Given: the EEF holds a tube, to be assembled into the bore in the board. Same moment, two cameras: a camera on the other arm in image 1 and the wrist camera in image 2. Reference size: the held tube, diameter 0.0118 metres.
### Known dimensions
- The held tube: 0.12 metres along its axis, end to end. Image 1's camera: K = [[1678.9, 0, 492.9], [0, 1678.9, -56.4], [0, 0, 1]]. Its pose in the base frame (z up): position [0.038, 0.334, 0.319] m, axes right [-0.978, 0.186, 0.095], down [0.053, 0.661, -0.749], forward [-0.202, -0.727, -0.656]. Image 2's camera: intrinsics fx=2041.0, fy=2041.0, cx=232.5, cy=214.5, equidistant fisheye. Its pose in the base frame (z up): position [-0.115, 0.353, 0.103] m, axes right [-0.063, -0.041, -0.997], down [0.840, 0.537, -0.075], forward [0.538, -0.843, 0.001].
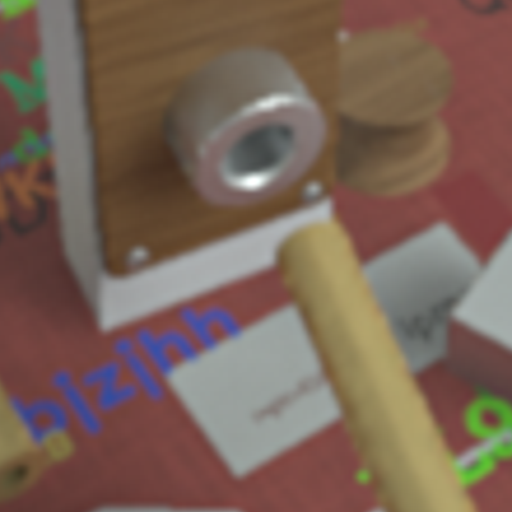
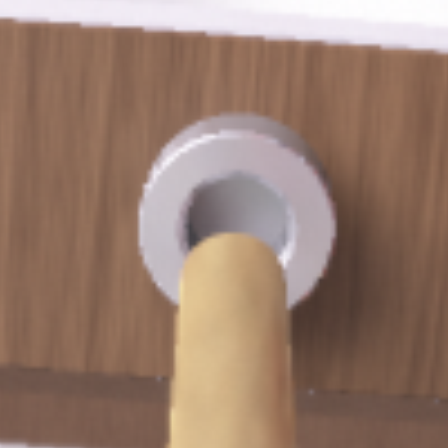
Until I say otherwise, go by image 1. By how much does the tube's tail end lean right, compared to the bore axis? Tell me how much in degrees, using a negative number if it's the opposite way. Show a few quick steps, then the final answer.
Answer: Leading end at (309, 245)
30 mm back along its center line: (378, 399)
If it were straight, that would be at (397, 389)
The difference has a component of 21.8 px left
At about 6.83 px/mm, that's 21.8 / 6.83 = 3.2 mm
Its tail end leans asin(3.2 / 30) = 6° that way, so its leading end points right
=> -6

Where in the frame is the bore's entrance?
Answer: (261, 154)

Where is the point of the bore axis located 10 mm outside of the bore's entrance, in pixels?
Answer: (287, 196)

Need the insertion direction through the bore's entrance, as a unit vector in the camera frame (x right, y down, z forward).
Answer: [-0.51, -0.60, 0.62]

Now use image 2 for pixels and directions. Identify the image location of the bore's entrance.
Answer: (236, 229)

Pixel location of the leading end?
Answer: (232, 282)

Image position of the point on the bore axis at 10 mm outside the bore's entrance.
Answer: (235, 249)

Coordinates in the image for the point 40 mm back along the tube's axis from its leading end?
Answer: (232, 432)

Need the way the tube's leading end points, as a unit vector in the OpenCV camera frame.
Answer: [0.00, -0.32, 0.95]

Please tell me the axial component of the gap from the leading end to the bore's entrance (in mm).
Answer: 20.9 mm

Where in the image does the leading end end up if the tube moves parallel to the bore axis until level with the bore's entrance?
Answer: (235, 239)

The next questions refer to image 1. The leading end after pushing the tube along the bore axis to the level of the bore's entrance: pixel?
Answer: (254, 156)
